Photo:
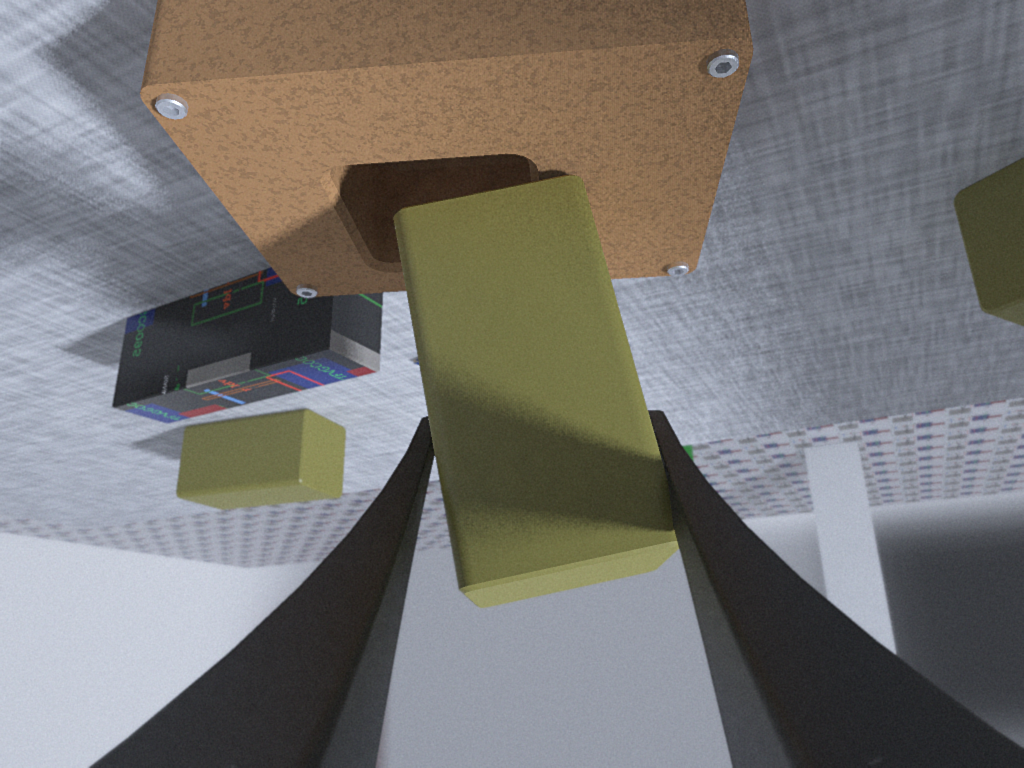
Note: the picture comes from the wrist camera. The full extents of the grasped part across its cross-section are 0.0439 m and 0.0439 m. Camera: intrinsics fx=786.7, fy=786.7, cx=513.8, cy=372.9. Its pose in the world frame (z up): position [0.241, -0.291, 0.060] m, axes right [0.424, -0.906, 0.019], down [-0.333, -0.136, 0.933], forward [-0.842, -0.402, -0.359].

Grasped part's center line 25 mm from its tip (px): (513, 328)
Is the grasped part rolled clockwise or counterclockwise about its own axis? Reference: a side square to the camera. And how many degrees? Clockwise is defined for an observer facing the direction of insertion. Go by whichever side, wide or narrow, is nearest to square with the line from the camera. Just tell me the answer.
2.8° clockwise
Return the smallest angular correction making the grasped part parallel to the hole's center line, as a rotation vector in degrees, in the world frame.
[-10, -4, 0]
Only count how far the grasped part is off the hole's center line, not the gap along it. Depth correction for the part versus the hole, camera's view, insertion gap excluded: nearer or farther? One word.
farther
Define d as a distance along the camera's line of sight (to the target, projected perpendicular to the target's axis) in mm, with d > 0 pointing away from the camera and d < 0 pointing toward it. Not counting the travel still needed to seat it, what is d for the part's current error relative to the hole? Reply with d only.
-1.3
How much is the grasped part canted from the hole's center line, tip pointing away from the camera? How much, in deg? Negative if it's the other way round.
0.6
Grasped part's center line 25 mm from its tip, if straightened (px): (494, 330)
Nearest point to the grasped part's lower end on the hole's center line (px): (442, 240)
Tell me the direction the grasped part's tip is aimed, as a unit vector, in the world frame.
[-0.08, 0.17, -0.98]
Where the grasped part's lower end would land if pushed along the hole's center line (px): (493, 218)
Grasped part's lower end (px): (493, 238)
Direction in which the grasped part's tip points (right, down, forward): [-0.20, -0.91, 0.35]
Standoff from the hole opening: 0.59 cm
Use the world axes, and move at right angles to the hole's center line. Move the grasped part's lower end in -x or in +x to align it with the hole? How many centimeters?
0.59 cm -x
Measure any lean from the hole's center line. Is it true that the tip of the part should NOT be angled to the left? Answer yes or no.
yes
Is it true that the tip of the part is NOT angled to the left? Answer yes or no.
no
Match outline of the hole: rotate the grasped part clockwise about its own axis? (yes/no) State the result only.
No
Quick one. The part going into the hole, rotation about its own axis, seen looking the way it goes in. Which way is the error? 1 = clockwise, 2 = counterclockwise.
1
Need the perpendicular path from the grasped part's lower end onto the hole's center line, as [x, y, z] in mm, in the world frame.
[-5.9, 11.3, 0.0]
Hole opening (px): (442, 220)
